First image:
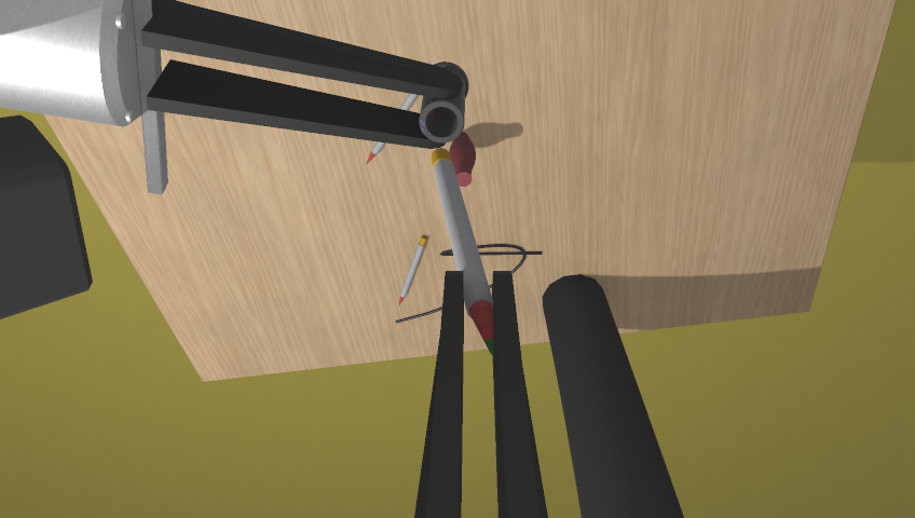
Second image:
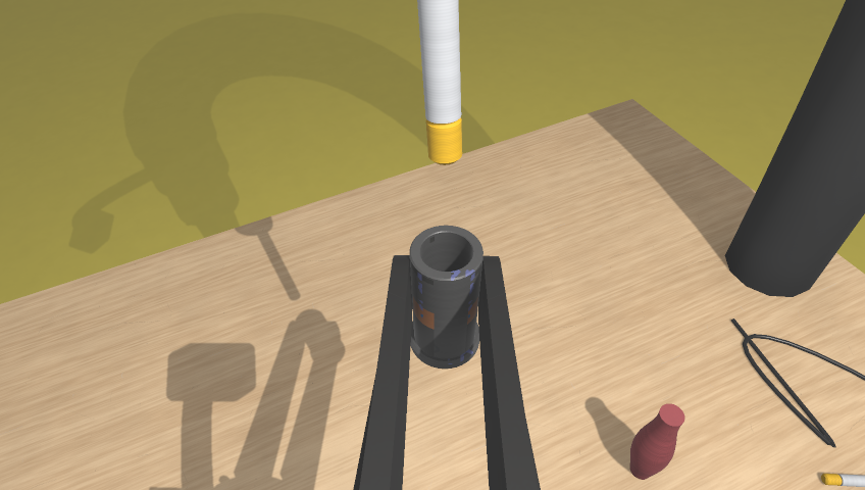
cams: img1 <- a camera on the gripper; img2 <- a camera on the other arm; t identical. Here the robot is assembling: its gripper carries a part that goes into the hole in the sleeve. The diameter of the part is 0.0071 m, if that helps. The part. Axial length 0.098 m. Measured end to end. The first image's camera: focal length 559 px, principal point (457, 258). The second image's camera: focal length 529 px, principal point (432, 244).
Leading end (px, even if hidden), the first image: (440, 155)
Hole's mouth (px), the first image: (441, 122)
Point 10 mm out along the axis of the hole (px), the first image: (440, 133)
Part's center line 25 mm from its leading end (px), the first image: (449, 190)
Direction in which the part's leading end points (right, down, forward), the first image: [-0.15, -0.61, 0.78]
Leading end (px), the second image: (445, 158)
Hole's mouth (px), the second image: (446, 250)
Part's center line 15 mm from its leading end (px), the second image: (442, 90)
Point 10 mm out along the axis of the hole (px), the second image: (446, 222)
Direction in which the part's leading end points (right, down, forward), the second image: [0.06, 0.78, 0.63]
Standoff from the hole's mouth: 28.7 mm
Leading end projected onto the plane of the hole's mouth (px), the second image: (444, 249)
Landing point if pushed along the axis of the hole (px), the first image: (443, 121)
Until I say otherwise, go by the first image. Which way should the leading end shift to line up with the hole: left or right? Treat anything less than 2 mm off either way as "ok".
ok
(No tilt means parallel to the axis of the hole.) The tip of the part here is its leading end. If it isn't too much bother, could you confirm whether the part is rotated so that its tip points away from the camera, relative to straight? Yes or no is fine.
Yes
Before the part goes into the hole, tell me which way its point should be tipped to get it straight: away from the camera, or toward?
Toward
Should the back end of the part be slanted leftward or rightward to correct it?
It should be slanted leftward.
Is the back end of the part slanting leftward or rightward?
It slants rightward.
